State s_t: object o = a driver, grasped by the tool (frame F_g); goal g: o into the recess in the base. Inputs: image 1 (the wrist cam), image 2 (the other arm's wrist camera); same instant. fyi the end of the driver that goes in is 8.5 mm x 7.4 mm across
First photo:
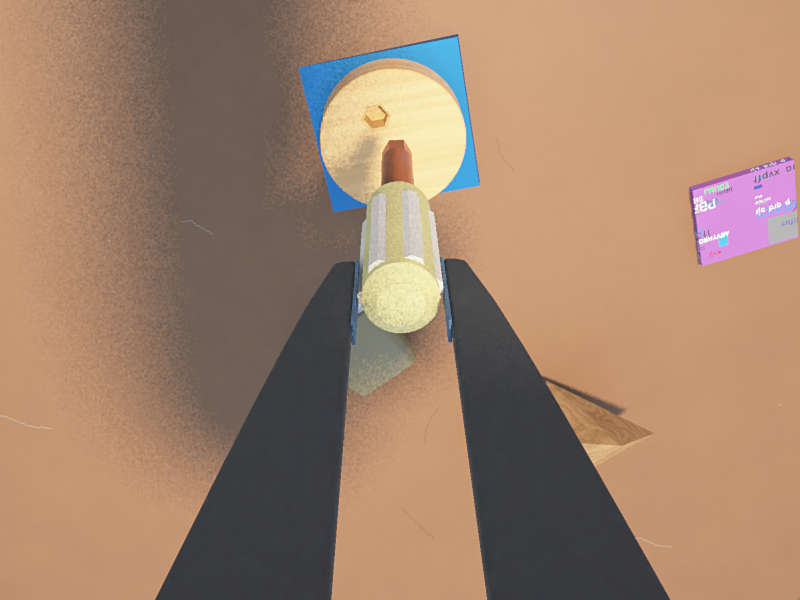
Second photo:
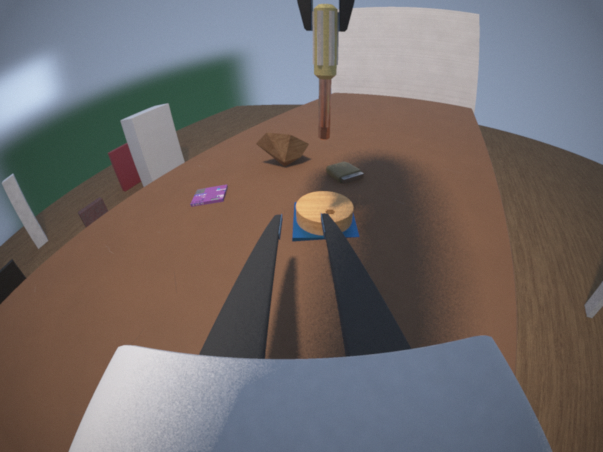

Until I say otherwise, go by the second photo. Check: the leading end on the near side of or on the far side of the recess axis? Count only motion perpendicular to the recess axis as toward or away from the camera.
near side
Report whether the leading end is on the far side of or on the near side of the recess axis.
near side
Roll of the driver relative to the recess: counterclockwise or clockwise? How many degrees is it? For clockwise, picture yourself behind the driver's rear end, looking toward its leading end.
clockwise, 9.1°
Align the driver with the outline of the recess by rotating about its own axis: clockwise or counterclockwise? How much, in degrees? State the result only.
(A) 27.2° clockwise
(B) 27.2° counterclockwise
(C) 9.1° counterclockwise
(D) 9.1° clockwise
C
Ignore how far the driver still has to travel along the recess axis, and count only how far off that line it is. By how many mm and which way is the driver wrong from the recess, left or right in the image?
7.1 mm left
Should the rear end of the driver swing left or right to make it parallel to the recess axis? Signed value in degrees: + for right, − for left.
-0.7
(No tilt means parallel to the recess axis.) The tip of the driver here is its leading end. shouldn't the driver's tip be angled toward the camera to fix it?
yes
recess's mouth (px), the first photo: [376, 118]
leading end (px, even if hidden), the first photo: [396, 151]
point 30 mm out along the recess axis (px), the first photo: [376, 146]
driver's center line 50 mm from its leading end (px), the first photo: [398, 214]
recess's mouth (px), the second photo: [330, 211]
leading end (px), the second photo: [323, 138]
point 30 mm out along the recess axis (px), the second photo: [331, 182]
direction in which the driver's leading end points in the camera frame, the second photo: [0.02, 0.76, 0.65]
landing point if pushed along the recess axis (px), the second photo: [322, 219]
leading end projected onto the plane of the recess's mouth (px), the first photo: [391, 80]
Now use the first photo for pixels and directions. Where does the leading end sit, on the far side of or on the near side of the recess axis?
near side
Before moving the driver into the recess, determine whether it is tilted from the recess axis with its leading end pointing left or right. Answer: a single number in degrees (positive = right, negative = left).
0.9
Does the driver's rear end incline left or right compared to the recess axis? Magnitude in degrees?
left, 0.9°
